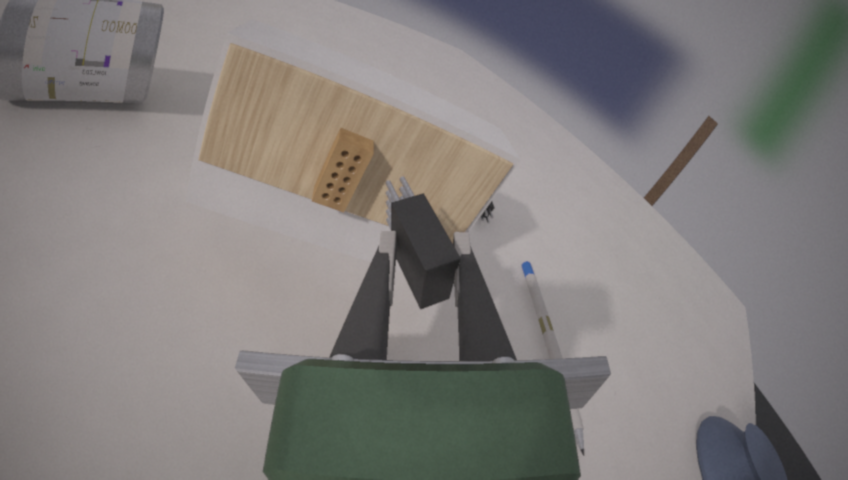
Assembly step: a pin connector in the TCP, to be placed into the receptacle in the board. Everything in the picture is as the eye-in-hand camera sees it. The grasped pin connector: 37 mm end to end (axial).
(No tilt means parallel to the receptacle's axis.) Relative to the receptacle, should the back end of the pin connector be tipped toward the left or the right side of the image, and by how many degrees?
Toward the left side, 19 degrees
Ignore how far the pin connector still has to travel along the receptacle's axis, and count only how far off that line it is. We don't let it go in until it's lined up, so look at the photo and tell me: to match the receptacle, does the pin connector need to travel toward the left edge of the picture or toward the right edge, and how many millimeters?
Toward the left edge, 19.9 mm
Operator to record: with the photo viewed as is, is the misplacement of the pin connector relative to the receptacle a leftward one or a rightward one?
Rightward
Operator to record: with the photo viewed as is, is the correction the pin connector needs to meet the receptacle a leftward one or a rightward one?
Leftward
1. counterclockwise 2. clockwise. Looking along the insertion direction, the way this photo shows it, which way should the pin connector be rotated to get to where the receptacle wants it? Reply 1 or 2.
2
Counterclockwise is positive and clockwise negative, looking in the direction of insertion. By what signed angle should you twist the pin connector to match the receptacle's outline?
-29°
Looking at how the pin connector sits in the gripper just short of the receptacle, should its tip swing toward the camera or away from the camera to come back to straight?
Its tip should swing 15° away from the camera.
